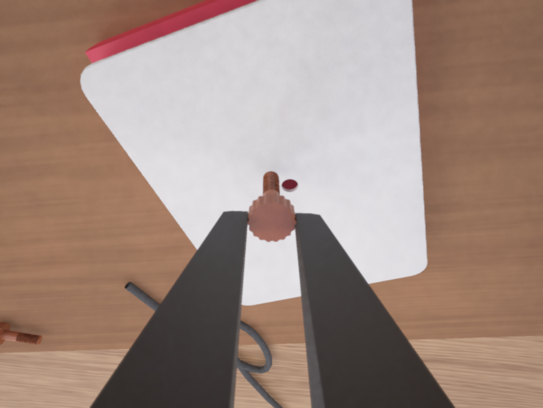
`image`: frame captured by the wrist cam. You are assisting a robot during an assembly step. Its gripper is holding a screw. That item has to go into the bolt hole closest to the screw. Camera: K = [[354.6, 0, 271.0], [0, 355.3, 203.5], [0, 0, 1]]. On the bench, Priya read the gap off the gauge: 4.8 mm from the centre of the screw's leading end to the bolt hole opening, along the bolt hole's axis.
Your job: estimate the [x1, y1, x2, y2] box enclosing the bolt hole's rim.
[281, 179, 298, 192]
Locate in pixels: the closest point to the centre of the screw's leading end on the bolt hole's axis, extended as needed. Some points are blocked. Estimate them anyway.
(290, 193)
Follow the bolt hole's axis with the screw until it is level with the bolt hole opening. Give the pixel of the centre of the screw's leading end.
(271, 170)
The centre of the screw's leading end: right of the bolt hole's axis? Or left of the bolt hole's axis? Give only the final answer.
Left
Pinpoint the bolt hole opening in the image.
(289, 185)
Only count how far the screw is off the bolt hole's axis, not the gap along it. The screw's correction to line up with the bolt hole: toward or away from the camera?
Away
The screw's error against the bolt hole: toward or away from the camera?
Toward
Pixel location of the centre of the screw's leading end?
(271, 178)
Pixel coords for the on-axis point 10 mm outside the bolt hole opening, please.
(290, 203)
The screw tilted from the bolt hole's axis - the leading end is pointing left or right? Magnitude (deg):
Left, 1.0 degrees
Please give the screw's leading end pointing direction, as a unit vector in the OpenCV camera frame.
[-0.01, -0.53, 0.85]
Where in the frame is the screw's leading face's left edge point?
(262, 178)
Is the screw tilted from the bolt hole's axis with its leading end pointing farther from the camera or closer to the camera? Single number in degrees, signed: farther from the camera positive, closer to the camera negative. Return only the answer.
+10.3
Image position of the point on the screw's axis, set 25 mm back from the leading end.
(271, 217)
